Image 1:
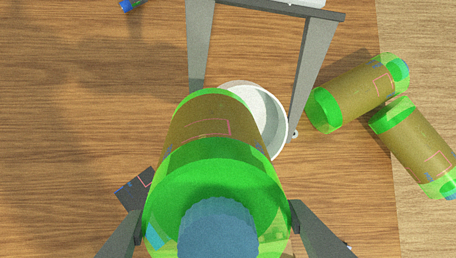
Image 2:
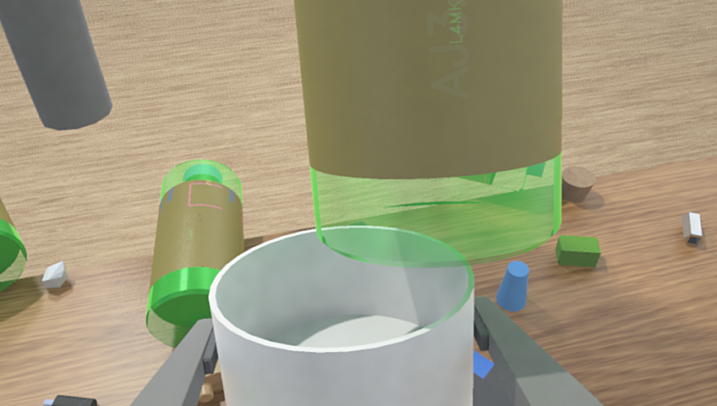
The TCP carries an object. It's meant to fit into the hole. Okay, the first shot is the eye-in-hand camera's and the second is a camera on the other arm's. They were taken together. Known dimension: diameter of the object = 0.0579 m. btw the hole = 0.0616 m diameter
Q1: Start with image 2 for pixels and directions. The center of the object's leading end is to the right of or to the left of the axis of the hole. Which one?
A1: Right
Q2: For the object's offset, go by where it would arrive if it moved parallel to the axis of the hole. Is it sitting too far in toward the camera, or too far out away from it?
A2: Too far out away from it
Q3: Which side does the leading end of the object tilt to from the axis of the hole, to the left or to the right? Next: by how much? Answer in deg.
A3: Right, 1°
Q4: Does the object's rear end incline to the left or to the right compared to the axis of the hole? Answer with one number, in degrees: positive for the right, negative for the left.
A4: -1
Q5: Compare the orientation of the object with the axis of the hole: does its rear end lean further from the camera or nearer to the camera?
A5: Further
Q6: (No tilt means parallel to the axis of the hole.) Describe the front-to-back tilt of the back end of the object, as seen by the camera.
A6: Leaning away from the camera
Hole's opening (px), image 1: (244, 129)
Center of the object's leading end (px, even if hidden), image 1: (213, 127)
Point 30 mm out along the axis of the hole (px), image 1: (249, 138)
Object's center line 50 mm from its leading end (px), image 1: (214, 155)
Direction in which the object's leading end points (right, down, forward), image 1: [-0.06, -0.31, 0.95]
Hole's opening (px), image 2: (342, 275)
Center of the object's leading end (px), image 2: (435, 228)
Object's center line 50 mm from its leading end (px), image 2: (425, 14)
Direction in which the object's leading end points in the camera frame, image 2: [0.07, 0.97, 0.23]
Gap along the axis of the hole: 10.7 mm
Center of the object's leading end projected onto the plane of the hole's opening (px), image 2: (436, 268)
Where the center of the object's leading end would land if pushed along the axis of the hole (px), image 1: (212, 124)
